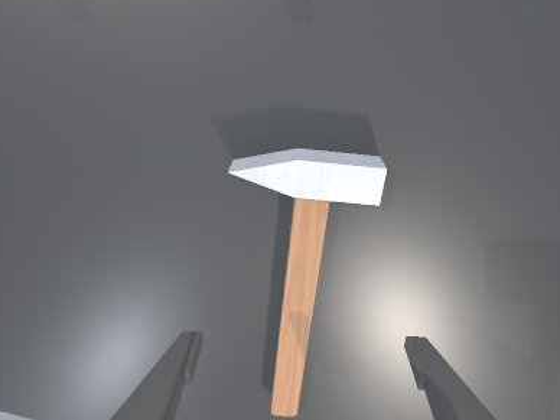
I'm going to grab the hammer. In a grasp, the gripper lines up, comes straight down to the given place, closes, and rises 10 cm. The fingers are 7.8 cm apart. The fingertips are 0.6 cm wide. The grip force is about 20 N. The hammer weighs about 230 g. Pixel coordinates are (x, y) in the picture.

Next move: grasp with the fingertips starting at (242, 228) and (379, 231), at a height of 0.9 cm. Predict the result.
It's held firmly, and lifts cleanly.
